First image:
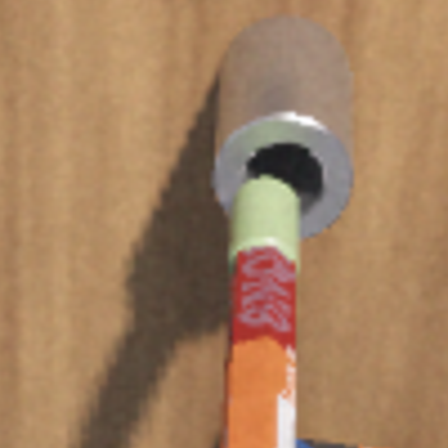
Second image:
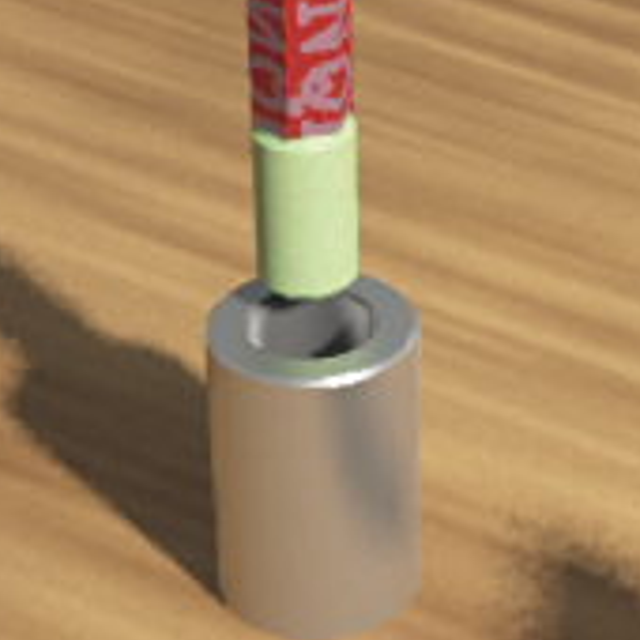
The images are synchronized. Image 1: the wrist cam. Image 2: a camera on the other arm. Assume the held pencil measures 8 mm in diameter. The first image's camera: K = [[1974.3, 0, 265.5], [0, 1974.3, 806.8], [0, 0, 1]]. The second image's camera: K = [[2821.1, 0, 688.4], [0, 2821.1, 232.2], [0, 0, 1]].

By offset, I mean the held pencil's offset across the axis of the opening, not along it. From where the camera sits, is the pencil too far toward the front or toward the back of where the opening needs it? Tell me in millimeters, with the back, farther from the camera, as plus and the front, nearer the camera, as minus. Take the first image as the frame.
+1.6 mm
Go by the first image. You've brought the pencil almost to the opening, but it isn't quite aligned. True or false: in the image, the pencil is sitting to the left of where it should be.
True
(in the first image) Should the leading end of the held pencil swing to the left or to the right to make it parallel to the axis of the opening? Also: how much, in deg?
0°
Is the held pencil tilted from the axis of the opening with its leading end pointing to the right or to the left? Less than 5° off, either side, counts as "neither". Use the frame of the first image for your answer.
neither
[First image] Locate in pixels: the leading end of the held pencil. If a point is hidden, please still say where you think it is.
(265, 203)
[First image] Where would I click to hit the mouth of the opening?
(283, 181)
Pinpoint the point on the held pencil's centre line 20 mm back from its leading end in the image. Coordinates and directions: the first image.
(262, 298)
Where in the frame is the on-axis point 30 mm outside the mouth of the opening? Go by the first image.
(280, 325)
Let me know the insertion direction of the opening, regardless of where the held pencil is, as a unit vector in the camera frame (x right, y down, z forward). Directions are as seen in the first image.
[0.02, -0.73, 0.68]
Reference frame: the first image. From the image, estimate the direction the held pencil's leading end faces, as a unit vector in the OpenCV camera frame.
[0.02, -0.74, 0.68]
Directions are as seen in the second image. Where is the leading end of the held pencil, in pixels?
(307, 279)
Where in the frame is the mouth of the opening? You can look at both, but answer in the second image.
(311, 322)
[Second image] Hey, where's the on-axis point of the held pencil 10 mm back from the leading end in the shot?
(304, 170)
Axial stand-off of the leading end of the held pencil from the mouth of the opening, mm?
2.3 mm
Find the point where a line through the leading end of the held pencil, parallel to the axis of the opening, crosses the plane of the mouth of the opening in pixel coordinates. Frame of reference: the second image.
(308, 304)
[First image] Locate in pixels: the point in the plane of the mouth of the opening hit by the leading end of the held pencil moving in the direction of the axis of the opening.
(265, 193)
